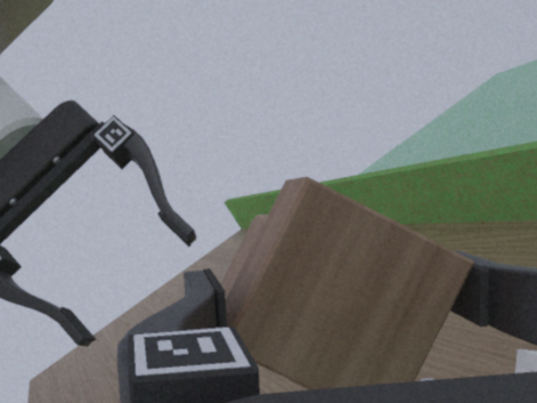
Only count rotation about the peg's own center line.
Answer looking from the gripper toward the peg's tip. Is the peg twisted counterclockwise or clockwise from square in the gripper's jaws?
clockwise

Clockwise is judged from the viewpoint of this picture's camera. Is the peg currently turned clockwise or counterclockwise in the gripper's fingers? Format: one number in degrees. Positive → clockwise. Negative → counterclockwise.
31.0

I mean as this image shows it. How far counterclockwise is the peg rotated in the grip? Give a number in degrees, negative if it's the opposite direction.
-31.0

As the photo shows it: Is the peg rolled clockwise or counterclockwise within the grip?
clockwise
